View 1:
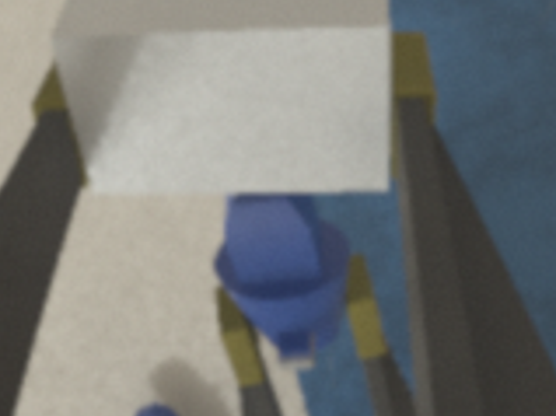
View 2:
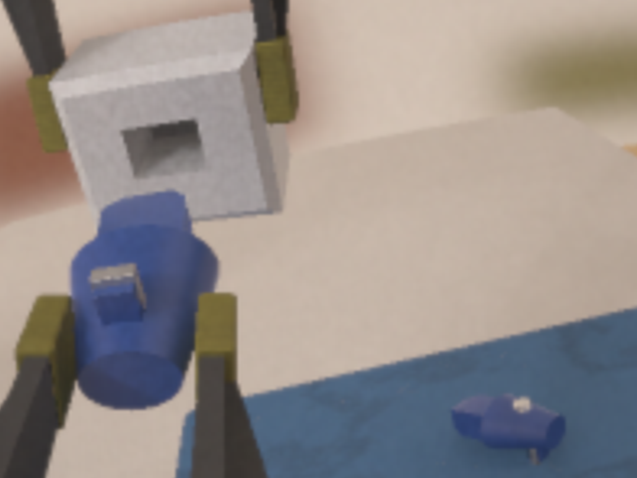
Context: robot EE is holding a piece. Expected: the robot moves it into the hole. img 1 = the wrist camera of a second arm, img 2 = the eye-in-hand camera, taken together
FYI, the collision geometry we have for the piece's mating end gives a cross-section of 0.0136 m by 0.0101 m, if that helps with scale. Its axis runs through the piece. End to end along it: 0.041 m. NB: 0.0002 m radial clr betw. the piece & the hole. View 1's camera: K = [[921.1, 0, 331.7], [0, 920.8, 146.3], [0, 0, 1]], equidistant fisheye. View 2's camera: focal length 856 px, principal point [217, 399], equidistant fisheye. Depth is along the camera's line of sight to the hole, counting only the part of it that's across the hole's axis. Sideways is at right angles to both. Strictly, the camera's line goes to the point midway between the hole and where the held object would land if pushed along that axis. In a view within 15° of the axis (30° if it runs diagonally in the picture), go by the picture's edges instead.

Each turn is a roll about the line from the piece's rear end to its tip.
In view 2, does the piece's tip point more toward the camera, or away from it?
away

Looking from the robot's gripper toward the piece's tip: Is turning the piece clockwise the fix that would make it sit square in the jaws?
yes

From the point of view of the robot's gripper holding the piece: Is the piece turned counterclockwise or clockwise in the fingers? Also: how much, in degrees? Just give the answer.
counterclockwise, 9.4 degrees

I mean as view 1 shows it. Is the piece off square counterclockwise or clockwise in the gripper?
clockwise

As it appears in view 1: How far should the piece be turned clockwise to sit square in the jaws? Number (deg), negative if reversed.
-9.4
